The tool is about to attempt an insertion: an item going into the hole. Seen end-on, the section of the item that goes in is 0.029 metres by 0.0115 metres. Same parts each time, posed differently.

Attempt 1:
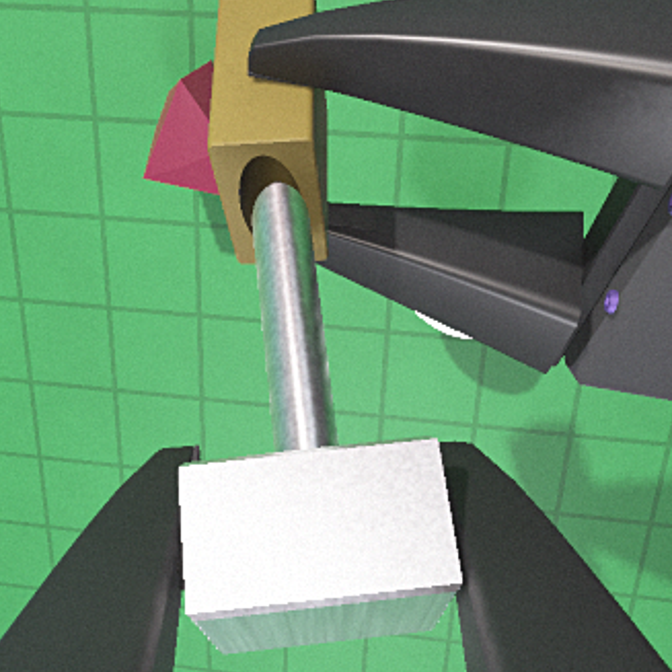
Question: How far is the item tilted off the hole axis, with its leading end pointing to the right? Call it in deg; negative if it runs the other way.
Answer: -7
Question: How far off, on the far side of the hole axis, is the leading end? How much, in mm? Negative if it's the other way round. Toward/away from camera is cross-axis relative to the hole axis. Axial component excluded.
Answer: 1.7
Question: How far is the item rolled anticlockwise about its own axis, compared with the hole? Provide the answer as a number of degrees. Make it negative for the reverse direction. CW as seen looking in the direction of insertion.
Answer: -4
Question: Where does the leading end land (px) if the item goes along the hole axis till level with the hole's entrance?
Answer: (281, 213)
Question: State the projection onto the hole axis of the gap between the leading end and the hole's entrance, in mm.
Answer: 1.8

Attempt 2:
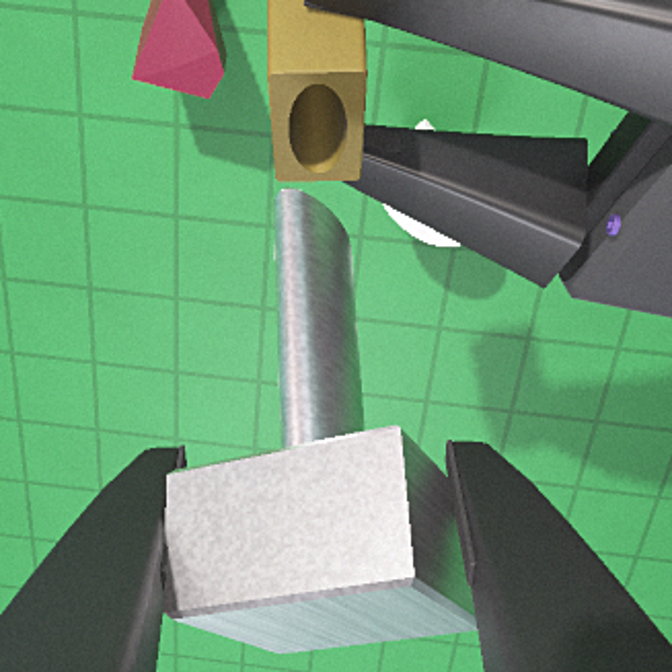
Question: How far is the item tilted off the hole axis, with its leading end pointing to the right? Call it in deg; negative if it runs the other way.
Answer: -2
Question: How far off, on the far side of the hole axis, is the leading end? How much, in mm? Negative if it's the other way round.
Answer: -1.8
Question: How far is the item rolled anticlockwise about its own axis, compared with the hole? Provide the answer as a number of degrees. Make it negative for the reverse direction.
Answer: 23
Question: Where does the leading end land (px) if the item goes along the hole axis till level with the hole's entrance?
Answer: (311, 126)
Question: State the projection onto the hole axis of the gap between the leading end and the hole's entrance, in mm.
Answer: 24.1

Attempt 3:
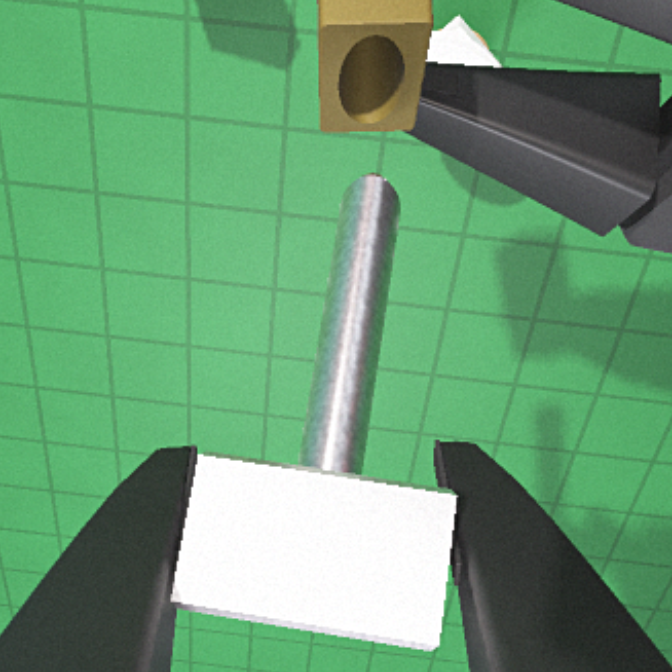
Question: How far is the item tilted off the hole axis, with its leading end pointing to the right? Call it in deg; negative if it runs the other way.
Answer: 10
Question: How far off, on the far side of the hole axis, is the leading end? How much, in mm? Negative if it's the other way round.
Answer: 7.3
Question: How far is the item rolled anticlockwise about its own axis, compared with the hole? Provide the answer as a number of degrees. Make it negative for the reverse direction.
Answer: 0
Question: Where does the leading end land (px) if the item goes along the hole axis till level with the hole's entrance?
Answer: (367, 103)
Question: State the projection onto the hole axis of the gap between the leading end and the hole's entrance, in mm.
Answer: 21.8

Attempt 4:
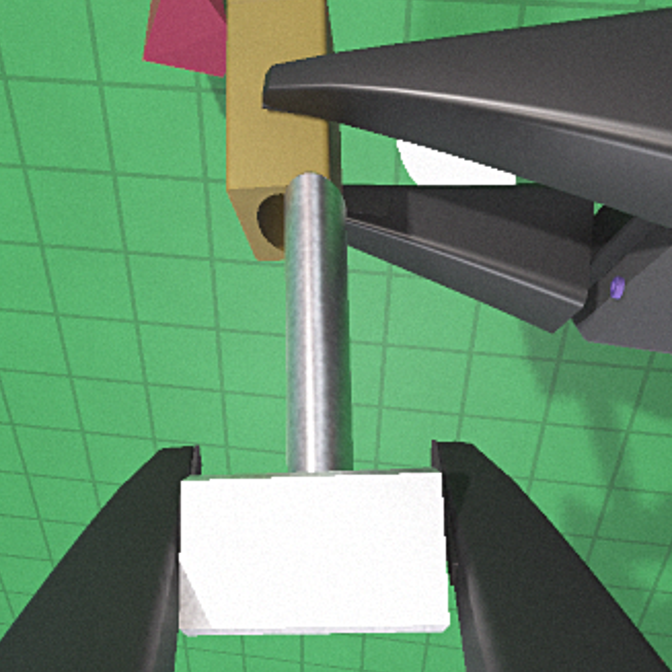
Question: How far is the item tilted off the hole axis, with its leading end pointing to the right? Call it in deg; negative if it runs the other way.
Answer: 0
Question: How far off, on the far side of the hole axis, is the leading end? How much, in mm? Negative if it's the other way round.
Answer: -11.1
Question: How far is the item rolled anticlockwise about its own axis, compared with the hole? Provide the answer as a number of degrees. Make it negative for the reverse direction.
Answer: 0
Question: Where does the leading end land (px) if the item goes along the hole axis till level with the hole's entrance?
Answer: (315, 201)
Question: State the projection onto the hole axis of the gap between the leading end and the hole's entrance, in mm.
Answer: 0.1

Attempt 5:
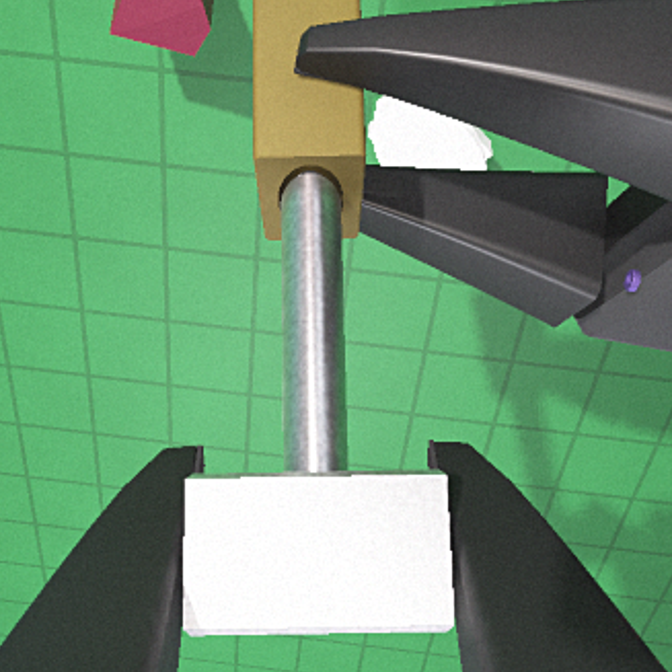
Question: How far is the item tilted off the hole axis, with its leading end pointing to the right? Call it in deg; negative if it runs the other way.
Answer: 0
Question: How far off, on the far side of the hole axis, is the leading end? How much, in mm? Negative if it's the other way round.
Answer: 0.0
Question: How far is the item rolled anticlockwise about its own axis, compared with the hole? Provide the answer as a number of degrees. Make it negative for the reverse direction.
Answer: 0
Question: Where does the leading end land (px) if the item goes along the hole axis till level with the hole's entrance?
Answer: (310, 202)
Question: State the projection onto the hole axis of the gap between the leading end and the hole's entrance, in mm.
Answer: 0.2

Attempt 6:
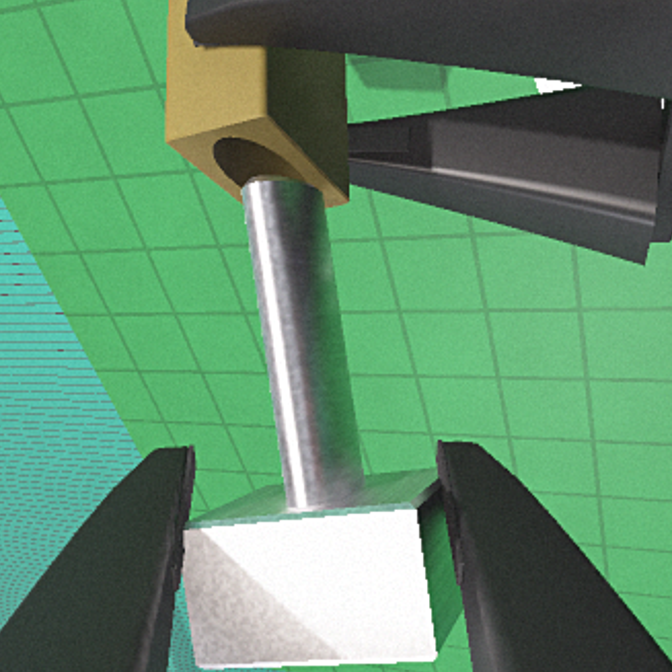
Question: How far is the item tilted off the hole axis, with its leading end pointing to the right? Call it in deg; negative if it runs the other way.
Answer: -8
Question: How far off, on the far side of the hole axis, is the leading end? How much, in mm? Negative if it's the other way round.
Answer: -3.0
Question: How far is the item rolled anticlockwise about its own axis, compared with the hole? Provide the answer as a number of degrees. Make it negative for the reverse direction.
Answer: -5
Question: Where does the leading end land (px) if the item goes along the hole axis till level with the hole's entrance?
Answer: (283, 167)
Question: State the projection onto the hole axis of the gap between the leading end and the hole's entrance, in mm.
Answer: 4.0

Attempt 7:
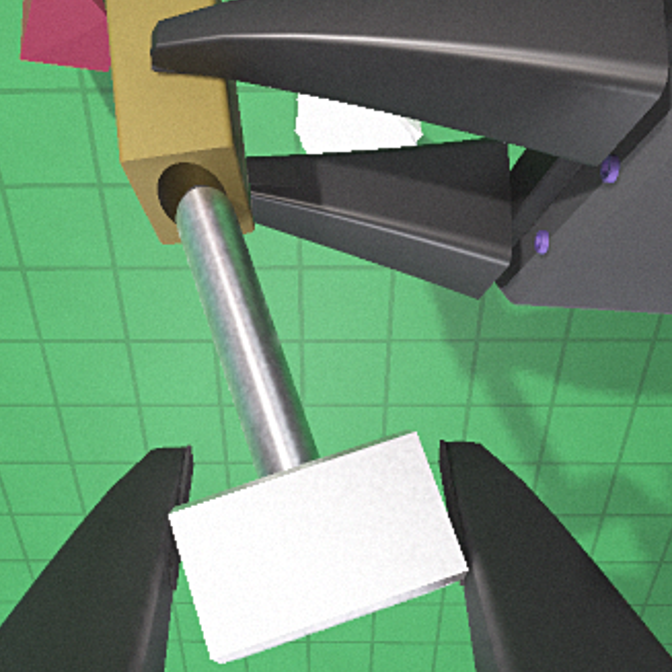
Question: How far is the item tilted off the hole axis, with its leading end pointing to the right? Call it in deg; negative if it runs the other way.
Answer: -11
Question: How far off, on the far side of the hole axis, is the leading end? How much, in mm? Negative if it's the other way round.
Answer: 4.8
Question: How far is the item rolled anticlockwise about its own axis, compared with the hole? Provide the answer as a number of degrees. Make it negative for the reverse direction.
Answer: -2
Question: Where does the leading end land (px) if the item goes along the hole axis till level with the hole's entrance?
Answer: (204, 211)
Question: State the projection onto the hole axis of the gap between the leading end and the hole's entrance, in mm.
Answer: 1.3

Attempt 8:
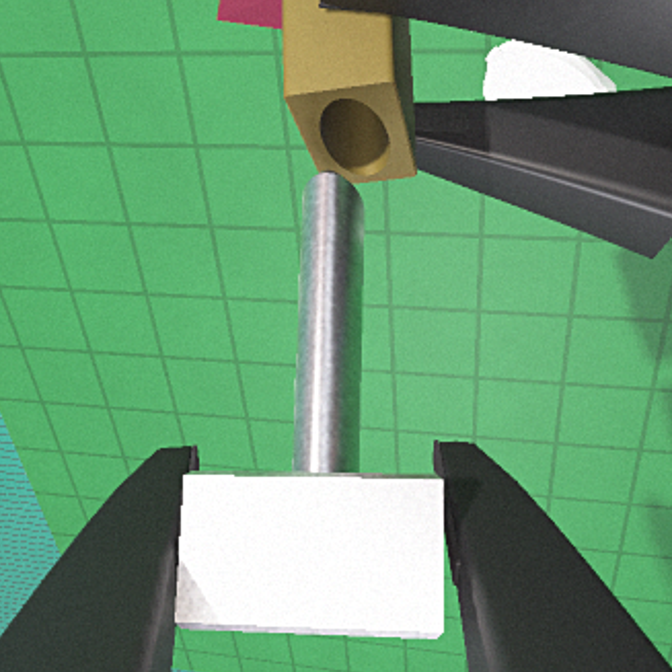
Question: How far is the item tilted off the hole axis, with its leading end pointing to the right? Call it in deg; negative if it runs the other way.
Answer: 3
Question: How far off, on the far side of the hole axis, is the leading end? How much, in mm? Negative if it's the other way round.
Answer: 3.7
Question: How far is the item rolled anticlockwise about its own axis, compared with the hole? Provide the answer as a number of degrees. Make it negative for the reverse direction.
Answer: -5
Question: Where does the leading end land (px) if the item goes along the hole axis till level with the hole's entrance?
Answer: (332, 150)
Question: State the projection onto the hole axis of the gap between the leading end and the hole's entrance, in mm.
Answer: 10.8
